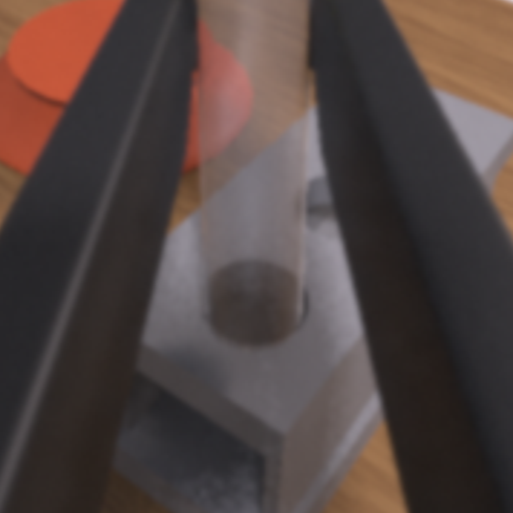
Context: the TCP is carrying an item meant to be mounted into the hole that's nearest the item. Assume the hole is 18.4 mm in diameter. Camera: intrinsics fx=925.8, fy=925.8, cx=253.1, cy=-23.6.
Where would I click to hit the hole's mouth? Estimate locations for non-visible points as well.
[254, 300]

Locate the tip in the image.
[253, 315]

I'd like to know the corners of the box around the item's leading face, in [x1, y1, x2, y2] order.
[210, 282, 296, 351]

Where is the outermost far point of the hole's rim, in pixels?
[256, 259]

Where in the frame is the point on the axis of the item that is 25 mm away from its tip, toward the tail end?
[253, 192]

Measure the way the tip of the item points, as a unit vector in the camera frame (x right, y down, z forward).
[0.00, 0.88, 0.48]

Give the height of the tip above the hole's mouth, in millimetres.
6.5

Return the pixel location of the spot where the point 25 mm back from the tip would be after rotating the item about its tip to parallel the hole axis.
[260, 192]

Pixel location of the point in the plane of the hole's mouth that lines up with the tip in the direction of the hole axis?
[252, 344]

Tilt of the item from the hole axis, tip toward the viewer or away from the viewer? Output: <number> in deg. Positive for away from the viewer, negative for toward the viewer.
0

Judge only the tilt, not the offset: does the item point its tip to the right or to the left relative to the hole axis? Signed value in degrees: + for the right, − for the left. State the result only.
2

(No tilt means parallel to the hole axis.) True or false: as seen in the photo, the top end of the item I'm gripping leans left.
True

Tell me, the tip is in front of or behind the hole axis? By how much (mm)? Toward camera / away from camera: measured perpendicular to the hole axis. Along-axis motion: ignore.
9.0 mm in front

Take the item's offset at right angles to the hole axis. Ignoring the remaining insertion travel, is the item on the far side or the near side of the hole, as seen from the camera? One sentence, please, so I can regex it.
It is on the near side.
